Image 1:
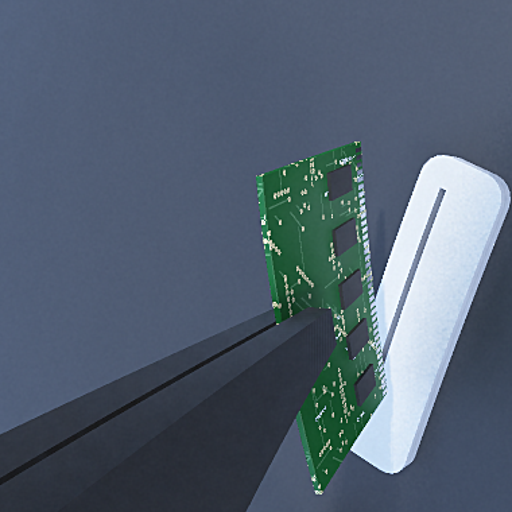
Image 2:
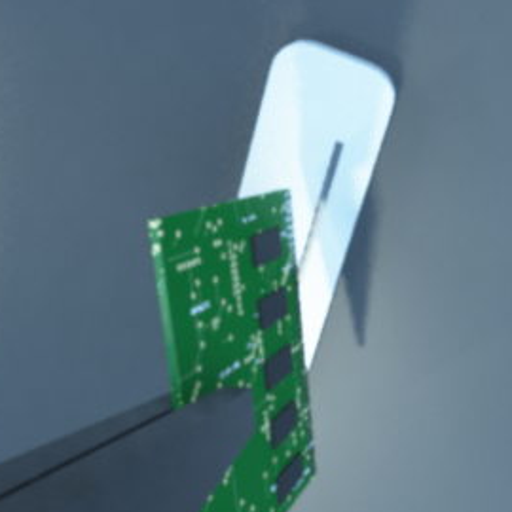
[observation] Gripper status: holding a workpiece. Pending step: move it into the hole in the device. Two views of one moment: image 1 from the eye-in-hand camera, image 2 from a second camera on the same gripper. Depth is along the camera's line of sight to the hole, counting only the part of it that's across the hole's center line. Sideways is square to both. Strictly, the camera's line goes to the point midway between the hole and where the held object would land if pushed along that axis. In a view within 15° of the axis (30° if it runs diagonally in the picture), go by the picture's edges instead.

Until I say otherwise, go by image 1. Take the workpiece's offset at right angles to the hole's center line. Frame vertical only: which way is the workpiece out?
Toward the top
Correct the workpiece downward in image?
Yes
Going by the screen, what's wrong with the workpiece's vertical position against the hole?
It's high
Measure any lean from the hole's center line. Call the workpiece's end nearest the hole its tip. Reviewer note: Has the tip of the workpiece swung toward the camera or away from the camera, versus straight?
The tip has swung 8° away from the camera.
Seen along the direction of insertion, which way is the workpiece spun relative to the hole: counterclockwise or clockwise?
It's spun counterclockwise.
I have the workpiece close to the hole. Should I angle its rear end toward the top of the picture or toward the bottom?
Top
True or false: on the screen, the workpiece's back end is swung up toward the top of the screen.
False
